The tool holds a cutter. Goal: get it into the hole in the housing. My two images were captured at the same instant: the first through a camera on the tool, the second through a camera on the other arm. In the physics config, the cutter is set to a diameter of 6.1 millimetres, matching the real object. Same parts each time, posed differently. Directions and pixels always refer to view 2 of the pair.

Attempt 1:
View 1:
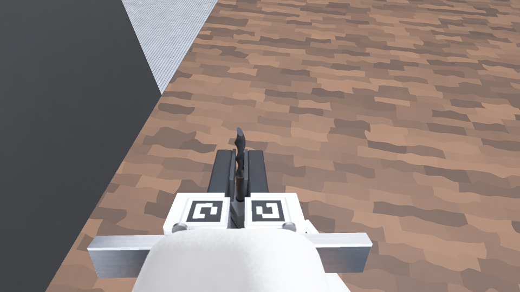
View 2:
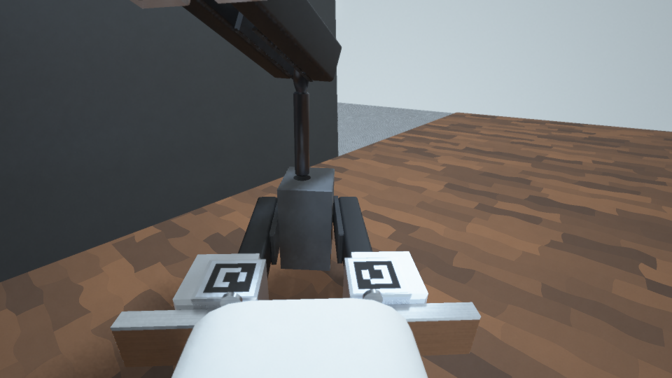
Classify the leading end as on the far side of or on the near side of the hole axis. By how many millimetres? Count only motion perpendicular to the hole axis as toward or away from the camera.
0.0 mm

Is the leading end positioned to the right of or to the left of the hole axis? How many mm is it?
0.0 mm

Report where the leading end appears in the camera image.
(302, 174)

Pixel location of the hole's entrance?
(302, 177)

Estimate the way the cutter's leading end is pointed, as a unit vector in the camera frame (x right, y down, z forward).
[-0.03, 0.92, 0.39]

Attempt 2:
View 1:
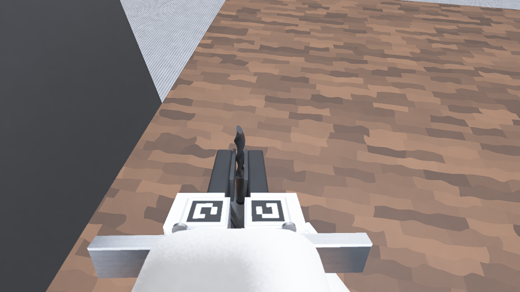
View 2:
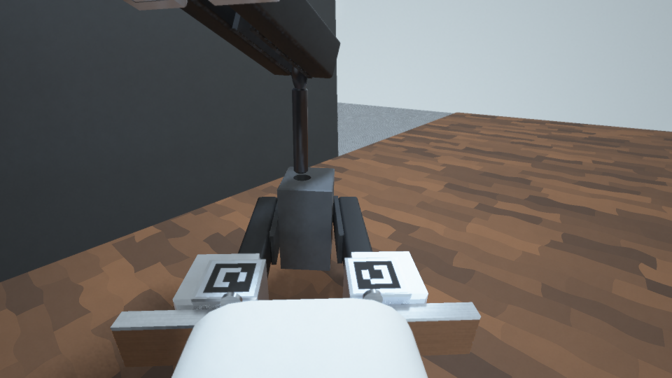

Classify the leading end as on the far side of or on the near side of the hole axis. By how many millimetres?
0.1 mm to the near side

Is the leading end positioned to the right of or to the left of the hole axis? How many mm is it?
0.5 mm left

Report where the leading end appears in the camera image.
(301, 171)

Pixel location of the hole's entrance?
(302, 177)

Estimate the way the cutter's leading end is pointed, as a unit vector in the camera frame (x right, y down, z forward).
[-0.03, 0.92, 0.39]

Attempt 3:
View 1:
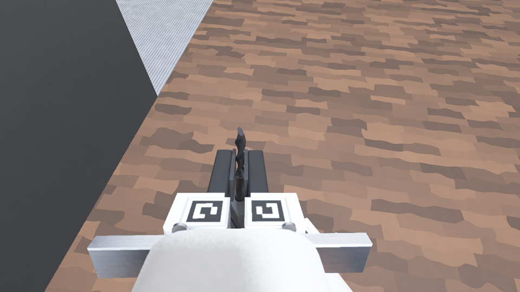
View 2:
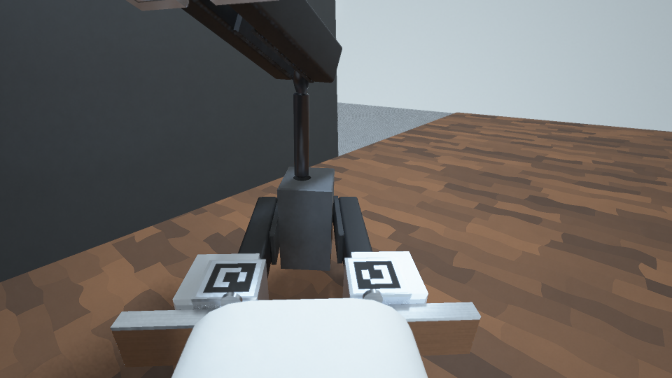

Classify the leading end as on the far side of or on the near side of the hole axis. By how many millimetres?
0.6 mm to the near side

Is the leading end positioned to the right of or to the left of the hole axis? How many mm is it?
0.3 mm left

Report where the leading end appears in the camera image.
(301, 175)

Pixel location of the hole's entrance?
(302, 177)

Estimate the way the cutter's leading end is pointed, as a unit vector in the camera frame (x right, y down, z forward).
[-0.04, 0.92, 0.39]

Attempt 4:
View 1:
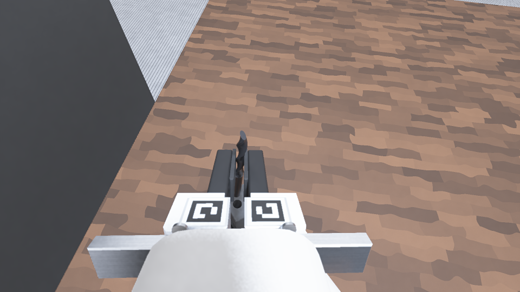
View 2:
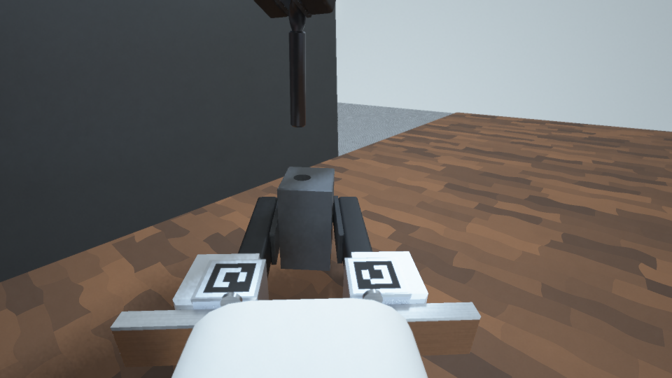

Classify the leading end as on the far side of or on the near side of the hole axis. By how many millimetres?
0.1 mm to the near side

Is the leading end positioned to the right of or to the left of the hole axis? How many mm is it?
1.3 mm left

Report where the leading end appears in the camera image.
(298, 125)

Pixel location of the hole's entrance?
(302, 177)

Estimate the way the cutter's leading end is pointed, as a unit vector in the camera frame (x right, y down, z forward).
[-0.04, 0.90, 0.43]

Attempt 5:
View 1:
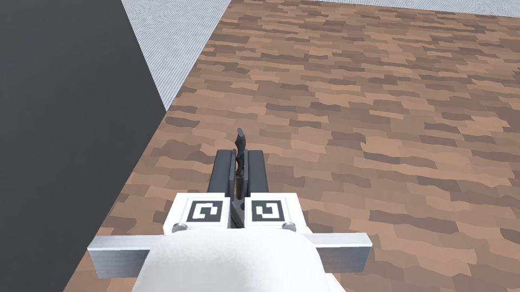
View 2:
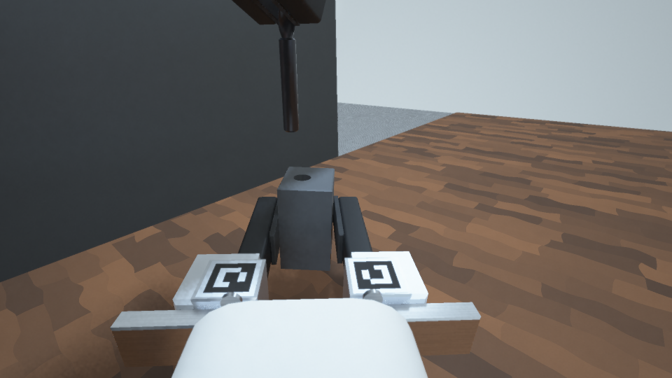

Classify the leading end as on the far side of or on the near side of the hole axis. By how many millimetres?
1.3 mm to the far side

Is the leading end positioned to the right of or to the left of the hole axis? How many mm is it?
4.1 mm left

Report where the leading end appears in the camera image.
(291, 130)

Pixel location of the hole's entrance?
(302, 177)

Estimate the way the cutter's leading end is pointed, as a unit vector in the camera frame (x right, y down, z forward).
[-0.02, 0.90, 0.43]

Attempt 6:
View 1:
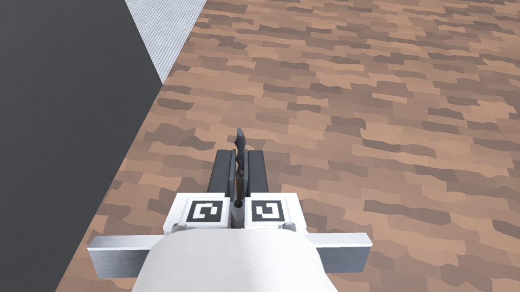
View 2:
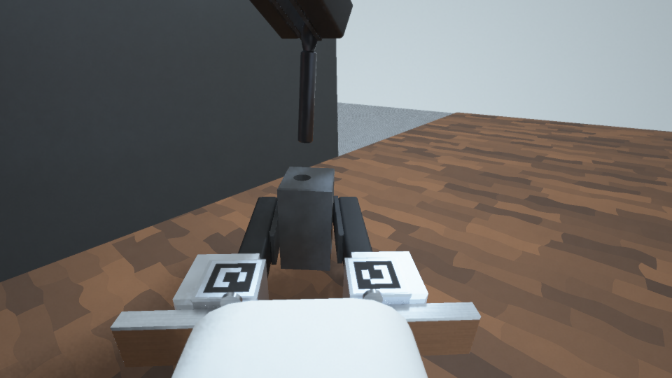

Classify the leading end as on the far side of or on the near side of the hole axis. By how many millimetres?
1.2 mm to the near side

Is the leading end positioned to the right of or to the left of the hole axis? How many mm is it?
1.4 mm right

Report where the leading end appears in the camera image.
(305, 142)

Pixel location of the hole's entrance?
(302, 177)

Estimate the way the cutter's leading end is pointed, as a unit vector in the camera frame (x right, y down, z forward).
[-0.07, 0.95, 0.31]
